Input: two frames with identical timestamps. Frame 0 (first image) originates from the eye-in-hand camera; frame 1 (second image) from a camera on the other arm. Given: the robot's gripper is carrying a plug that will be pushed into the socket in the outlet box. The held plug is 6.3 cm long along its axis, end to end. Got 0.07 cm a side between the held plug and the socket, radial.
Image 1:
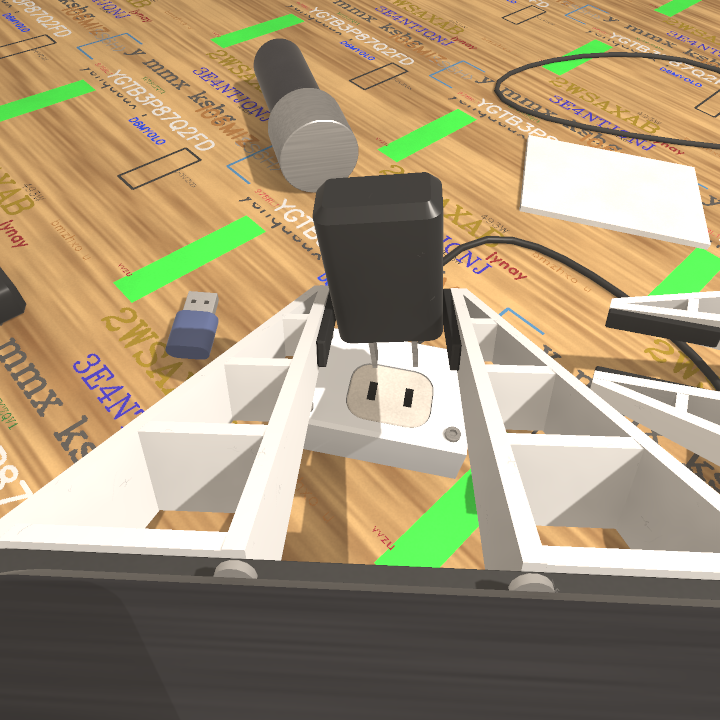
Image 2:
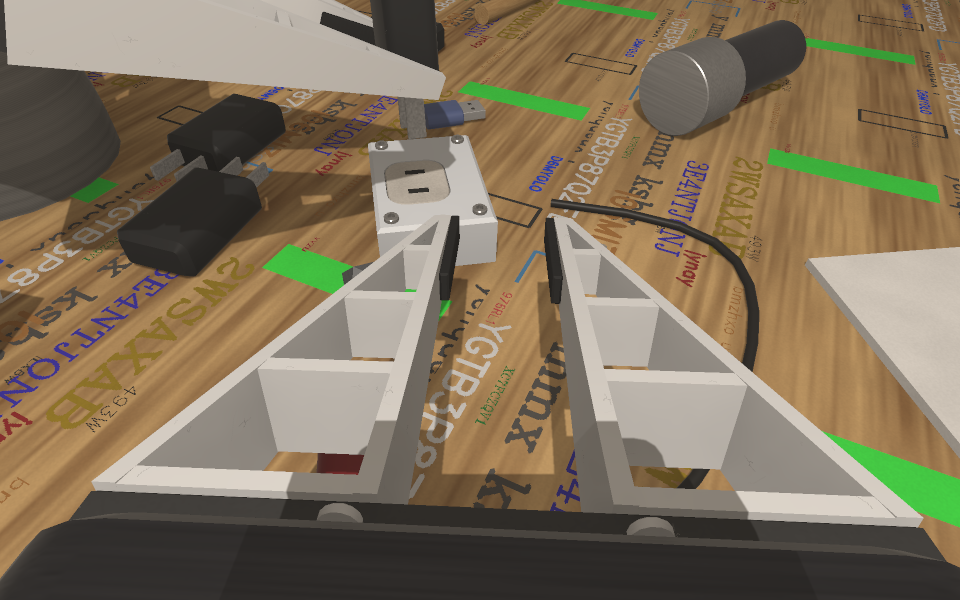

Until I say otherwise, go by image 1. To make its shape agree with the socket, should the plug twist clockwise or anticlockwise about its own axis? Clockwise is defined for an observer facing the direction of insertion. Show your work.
Across its leading end, its midline runs from x=373, y=360 to x=418, y=359
Matched to the socket, that would run from x=373, y=358 to x=417, y=361
So it's rolled about 7° anticlockwise
Answer: clockwise
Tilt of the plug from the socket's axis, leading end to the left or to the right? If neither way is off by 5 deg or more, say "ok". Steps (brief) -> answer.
Leading end at x=395, y=360
50 mm back along its center line: x=381, y=236
If it were straight, that would be at x=419, y=238
The difference has a component of 37.3 px to the left
At about 4.1 px/mm, that's 37.3 / 4.1 = 9.1 mm
Its tail end leans asin(9.1 / 50) = 10° that way, so its leading end points to the right
Answer: right
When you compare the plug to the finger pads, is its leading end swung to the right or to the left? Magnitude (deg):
right, 5 deg
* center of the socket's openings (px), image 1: x=390, y=394
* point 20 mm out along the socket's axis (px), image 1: x=397, y=360
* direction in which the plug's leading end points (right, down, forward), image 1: [0.11, 0.60, 0.79]
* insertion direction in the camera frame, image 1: [-0.07, 0.59, 0.81]
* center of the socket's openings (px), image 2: x=416, y=181
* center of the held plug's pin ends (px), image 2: x=413, y=132
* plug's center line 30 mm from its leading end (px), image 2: x=404, y=42
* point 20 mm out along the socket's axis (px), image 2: x=413, y=133
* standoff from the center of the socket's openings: 19.9 mm
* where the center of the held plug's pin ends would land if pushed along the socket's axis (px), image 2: x=416, y=180
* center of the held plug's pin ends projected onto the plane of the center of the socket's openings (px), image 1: x=388, y=394
